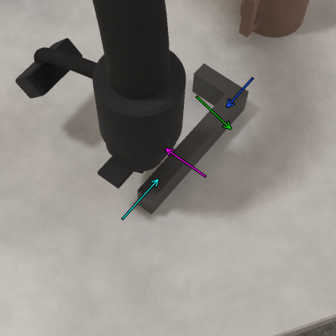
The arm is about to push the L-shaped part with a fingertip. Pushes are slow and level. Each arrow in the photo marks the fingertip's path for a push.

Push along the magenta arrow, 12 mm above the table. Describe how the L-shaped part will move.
It slides, and turns clockwise by about 25° (seen from above).
